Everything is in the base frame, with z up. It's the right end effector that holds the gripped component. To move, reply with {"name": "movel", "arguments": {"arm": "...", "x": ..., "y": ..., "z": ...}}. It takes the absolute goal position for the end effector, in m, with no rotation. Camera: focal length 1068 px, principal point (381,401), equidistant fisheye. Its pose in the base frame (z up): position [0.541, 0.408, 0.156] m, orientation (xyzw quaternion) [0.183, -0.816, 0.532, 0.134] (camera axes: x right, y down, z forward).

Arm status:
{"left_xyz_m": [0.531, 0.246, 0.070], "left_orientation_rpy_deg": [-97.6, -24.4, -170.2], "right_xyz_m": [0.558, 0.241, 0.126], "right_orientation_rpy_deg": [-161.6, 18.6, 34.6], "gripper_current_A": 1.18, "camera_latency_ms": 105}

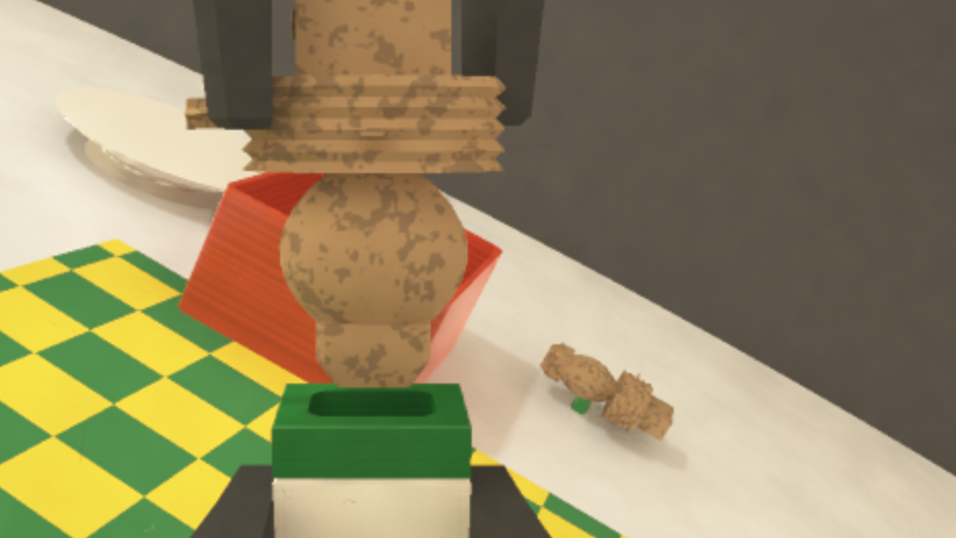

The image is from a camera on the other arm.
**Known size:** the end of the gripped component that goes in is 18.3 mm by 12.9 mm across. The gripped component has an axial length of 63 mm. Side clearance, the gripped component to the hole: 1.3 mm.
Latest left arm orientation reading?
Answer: [-97.6, -24.4, -170.2]

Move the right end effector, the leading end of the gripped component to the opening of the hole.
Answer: {"name": "movel", "arguments": {"arm": "right", "x": 0.557, "y": 0.241, "z": 0.122}}
